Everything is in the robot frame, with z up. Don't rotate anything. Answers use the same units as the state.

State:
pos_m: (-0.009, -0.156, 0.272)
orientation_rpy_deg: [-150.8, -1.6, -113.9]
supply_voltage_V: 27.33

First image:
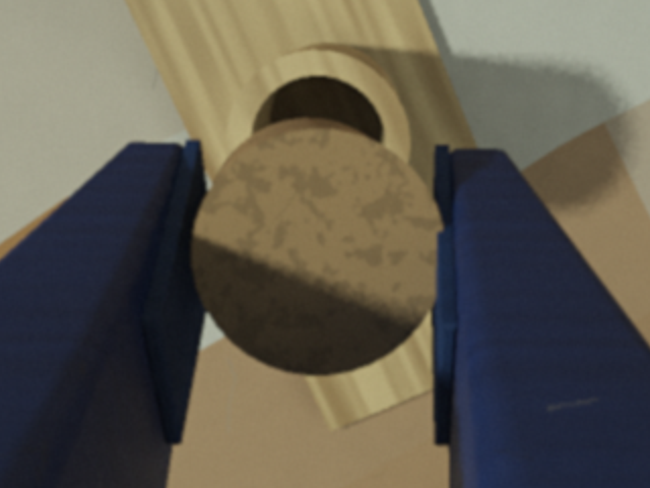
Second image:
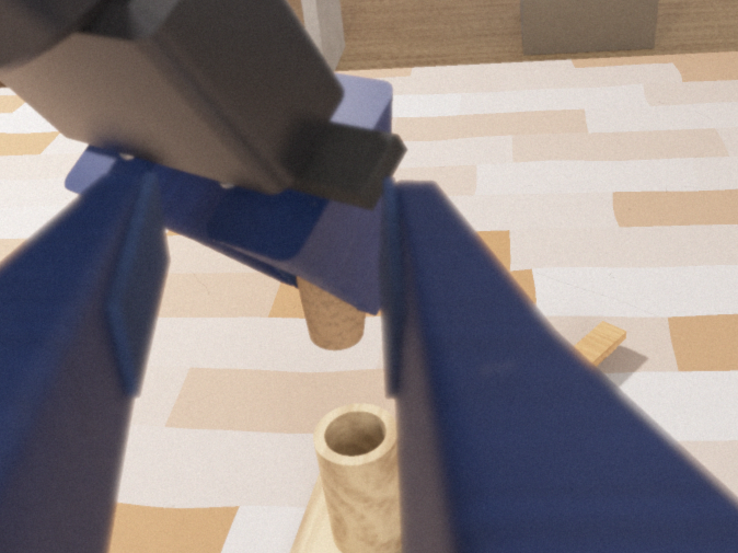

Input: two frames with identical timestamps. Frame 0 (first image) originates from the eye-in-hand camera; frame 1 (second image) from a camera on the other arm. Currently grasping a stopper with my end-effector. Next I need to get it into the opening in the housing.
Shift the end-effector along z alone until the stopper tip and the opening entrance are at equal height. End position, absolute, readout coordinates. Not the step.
(-0.009, -0.156, 0.227)
